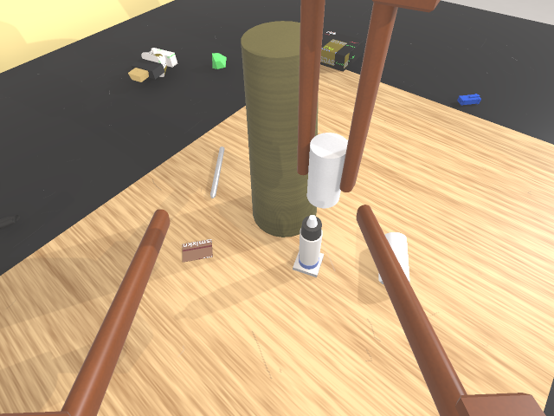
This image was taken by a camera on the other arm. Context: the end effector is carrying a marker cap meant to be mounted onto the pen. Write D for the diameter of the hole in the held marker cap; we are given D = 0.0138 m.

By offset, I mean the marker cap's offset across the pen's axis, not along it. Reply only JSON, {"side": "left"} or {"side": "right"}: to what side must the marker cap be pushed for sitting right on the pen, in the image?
{"side": "left"}
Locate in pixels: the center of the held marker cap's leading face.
(323, 195)
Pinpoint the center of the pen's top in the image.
(312, 217)
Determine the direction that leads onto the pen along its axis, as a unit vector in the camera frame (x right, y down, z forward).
[0.04, 0.61, 0.79]
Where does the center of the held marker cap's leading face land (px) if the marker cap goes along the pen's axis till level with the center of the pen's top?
(319, 220)
